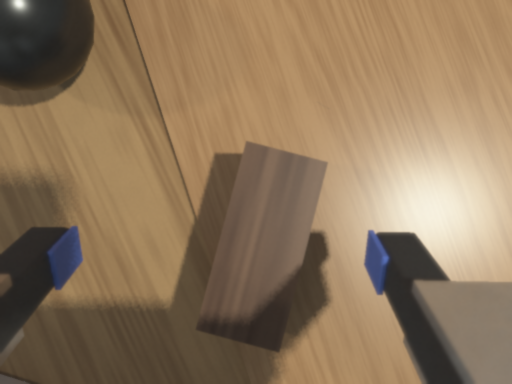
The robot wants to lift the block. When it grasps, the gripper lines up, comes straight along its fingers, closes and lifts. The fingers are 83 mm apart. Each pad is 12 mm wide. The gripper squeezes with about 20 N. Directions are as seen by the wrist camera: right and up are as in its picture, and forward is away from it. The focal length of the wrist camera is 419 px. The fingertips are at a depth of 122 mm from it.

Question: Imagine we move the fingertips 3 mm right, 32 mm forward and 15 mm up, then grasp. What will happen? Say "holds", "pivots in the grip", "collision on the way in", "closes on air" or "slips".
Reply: holds
